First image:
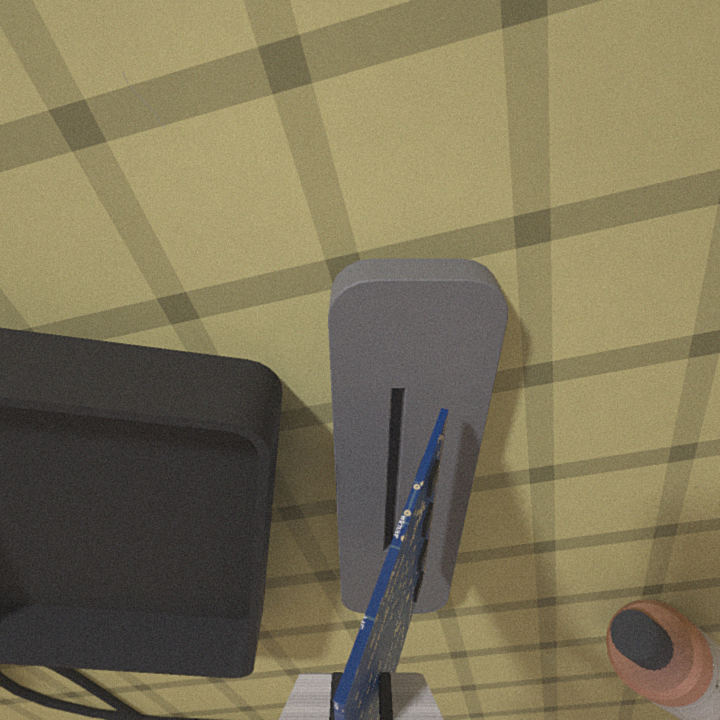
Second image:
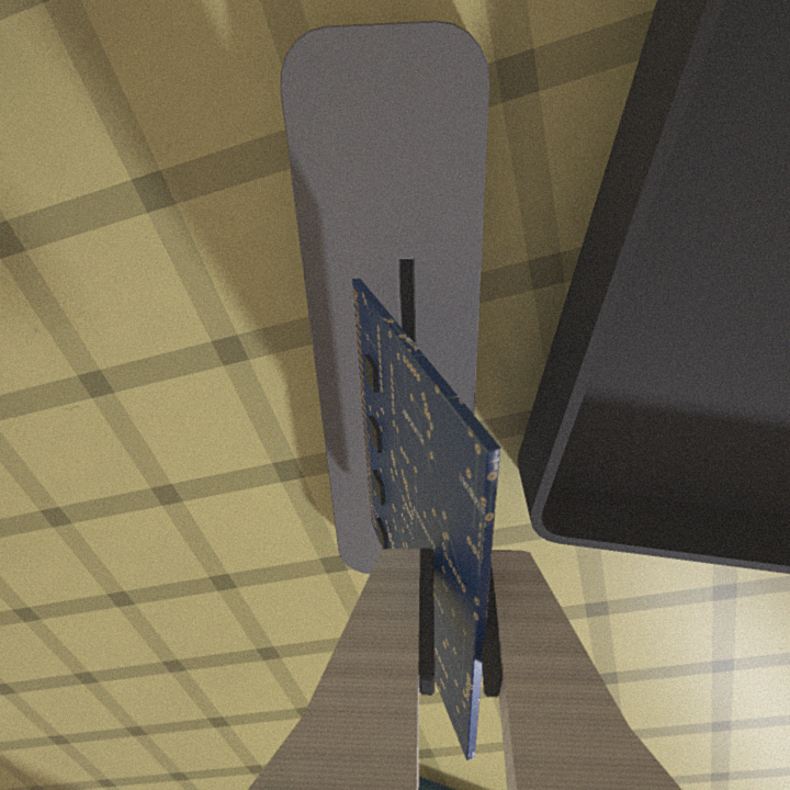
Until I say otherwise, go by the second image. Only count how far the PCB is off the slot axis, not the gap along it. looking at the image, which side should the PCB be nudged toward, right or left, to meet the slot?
right

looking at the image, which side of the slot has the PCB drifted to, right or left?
left

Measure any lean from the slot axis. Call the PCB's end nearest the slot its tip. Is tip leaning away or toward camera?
away

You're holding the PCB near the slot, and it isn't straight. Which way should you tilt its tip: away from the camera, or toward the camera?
toward

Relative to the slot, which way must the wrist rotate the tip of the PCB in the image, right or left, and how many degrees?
Right, 21 degrees

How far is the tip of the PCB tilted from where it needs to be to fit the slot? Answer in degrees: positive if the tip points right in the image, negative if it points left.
-21°

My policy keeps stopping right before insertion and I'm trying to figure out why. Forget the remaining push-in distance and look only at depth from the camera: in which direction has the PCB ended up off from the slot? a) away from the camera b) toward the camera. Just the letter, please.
a
